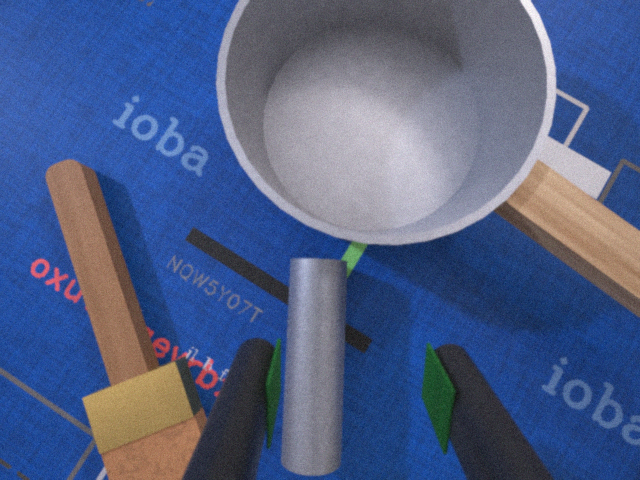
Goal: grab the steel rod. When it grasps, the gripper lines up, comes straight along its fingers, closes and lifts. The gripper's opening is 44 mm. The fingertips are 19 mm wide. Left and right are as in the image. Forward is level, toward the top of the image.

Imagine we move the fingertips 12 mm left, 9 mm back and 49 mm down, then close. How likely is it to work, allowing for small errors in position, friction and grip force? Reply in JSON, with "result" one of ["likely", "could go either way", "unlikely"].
{"result": "could go either way"}

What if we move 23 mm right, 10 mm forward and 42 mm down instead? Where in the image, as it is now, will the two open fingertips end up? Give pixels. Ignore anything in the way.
[347, 317] and [451, 320]

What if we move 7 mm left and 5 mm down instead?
[261, 361] and [398, 366]

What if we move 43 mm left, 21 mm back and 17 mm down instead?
[160, 416] and [286, 420]

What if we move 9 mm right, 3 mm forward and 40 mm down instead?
[312, 336] and [419, 339]
